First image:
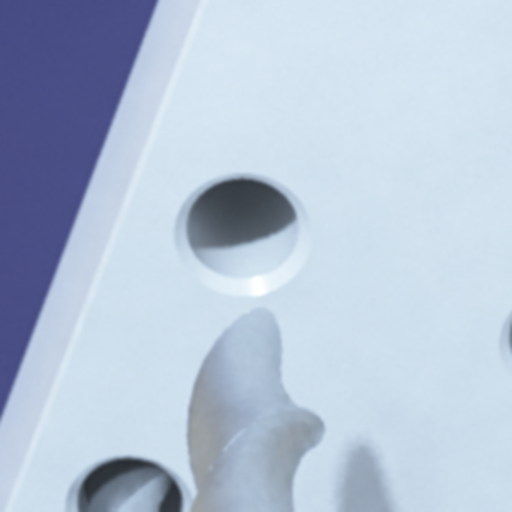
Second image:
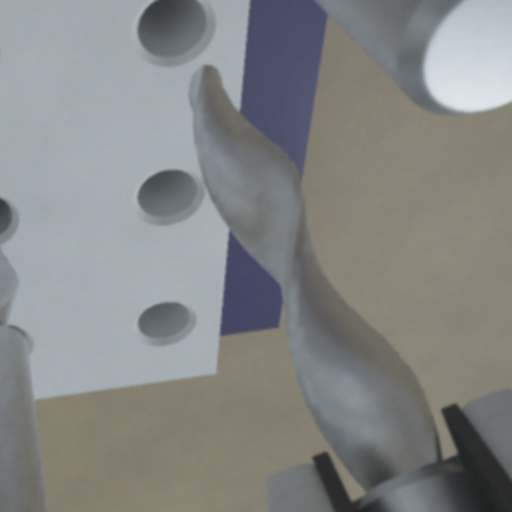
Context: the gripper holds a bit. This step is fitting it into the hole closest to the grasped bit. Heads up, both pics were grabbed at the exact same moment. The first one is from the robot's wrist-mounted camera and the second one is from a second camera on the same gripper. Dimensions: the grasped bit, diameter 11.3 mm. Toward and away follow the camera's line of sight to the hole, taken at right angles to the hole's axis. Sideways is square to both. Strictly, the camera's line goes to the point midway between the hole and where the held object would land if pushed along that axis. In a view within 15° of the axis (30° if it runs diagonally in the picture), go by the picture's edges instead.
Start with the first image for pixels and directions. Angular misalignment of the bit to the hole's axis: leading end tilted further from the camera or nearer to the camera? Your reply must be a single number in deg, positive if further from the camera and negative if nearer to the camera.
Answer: 16
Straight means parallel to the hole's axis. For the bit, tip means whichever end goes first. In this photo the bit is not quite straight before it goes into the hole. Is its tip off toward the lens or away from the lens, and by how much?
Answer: Away from the lens, 16°
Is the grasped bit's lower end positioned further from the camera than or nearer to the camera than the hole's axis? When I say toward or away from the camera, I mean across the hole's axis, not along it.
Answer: further
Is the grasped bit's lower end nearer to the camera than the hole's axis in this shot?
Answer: no
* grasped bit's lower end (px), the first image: (252, 367)
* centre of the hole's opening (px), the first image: (242, 235)
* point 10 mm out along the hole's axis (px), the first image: (244, 288)
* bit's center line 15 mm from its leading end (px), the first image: (255, 426)
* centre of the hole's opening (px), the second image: (173, 29)
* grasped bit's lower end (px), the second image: (205, 91)
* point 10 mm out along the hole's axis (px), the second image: (190, 59)
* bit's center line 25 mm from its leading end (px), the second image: (281, 238)
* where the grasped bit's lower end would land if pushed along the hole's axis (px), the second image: (168, 24)
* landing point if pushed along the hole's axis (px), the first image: (247, 246)
